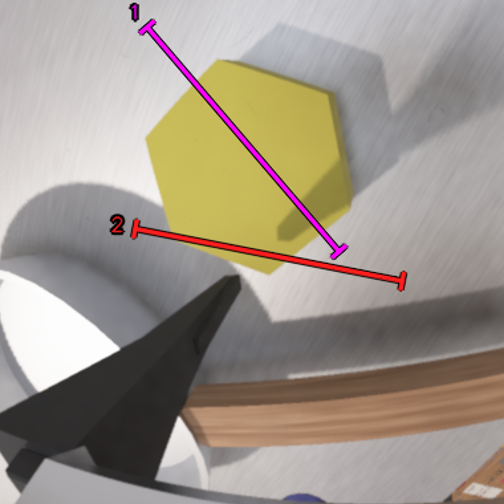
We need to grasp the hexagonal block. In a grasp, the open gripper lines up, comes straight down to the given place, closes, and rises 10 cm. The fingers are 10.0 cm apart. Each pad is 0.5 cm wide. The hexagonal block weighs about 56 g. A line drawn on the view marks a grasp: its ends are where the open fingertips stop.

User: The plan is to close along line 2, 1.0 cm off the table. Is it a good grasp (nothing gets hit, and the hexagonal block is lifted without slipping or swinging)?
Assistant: No
